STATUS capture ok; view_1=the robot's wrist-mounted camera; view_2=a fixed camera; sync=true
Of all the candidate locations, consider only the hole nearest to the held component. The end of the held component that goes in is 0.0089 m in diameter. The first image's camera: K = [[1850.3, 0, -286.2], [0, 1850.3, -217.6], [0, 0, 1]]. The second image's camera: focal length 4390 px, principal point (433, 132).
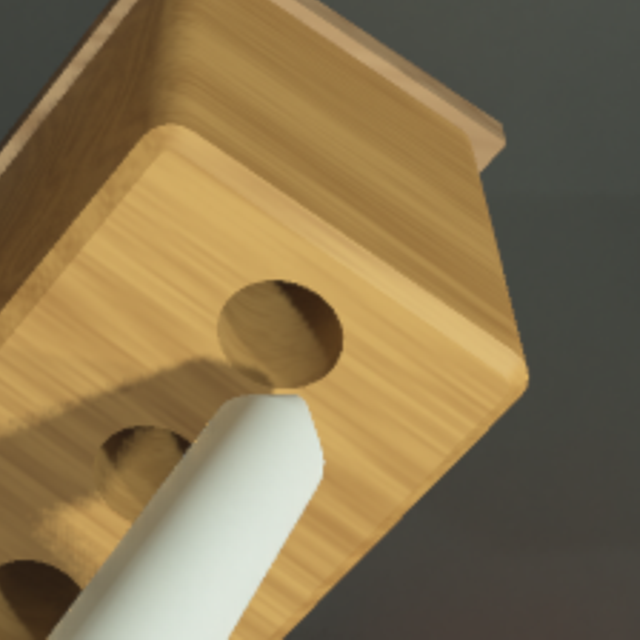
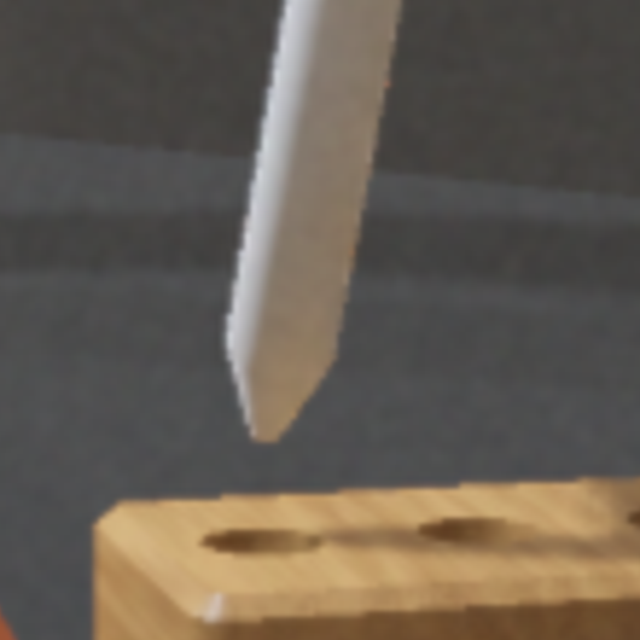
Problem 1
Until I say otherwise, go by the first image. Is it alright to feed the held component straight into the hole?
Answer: Not yet. Swing the held component's tail end 16 degrees right and 7 degrees away from the camera, pivoting on its tip. Shift the held component 1.0 mm left and 1.4 mm towards the camera. Then push it straight in.
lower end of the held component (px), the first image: (294, 407)
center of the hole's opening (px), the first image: (279, 334)
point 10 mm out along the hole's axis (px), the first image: (281, 400)
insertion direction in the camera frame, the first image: [0.27, -0.25, 0.93]
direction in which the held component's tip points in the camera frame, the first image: [0.54, -0.14, 0.83]
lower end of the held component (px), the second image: (264, 436)
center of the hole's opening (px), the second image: (262, 541)
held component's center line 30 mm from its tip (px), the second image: (325, 103)
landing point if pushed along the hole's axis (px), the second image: (263, 537)
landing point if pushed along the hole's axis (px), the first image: (292, 350)
